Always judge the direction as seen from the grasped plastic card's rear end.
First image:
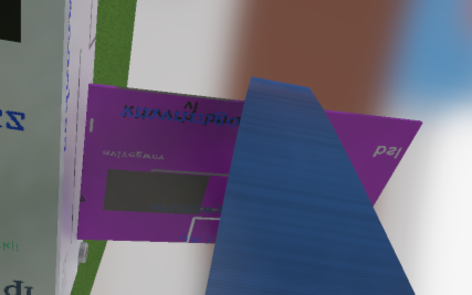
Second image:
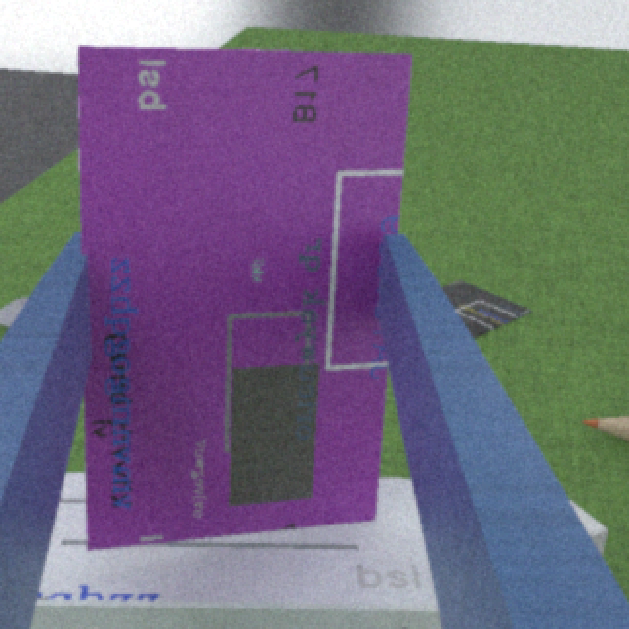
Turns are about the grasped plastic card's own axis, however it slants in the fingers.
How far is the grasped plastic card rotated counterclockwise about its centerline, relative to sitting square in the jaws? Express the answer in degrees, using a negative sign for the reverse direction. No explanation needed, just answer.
14

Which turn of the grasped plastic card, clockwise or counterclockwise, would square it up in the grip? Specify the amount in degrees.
14° clockwise
